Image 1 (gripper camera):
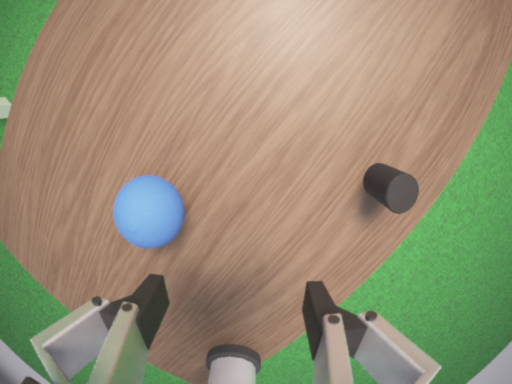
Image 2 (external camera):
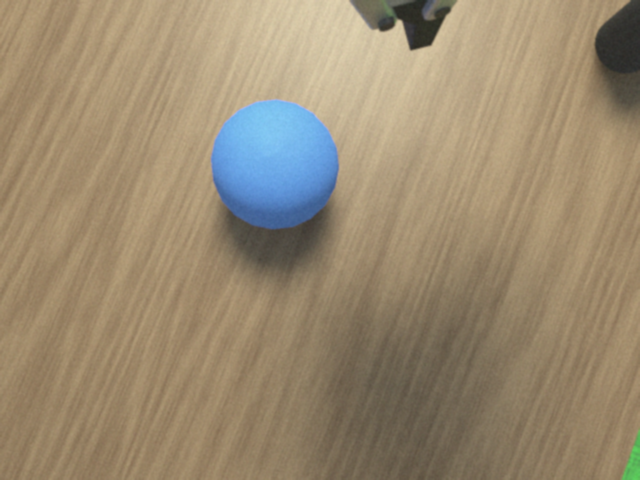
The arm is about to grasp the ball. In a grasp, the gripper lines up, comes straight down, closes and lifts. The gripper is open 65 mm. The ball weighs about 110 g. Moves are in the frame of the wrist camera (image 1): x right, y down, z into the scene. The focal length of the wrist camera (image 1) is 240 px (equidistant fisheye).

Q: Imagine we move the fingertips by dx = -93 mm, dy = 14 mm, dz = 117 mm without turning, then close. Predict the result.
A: A finger catches its edge, and pushes it aside.

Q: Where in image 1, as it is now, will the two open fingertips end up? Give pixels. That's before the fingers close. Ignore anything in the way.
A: (126, 250) and (183, 256)

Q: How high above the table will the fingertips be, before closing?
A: 44 mm

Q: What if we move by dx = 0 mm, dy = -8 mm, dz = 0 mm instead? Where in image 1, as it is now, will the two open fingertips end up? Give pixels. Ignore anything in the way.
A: (165, 275) and (304, 281)

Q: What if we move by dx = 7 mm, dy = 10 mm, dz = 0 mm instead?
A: (182, 309) and (317, 313)

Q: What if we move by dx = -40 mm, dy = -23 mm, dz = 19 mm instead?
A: (114, 234) and (221, 242)

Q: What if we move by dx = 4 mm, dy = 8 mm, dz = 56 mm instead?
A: (201, 270) and (294, 272)
